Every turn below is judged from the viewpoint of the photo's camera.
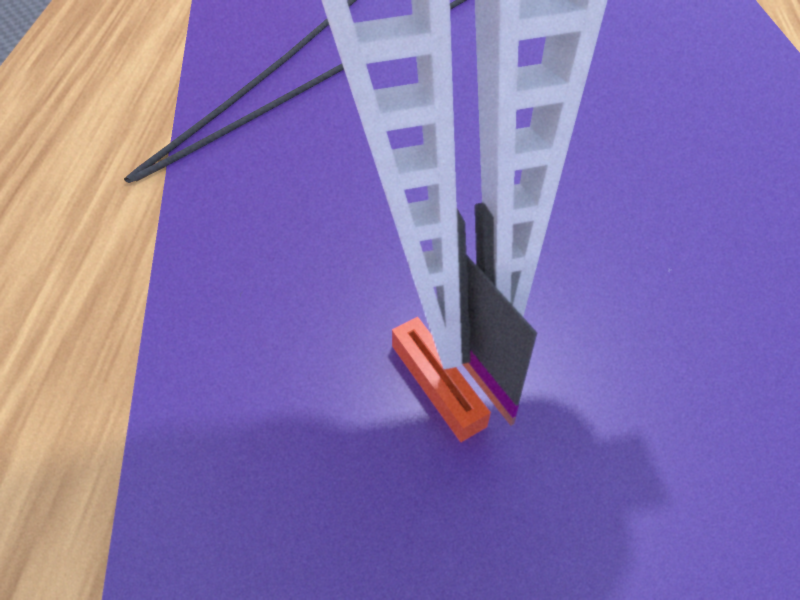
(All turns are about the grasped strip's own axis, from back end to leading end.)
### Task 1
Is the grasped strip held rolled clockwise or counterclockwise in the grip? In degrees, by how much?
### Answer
19 deg counterclockwise

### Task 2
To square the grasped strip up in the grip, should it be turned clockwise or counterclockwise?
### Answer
Clockwise
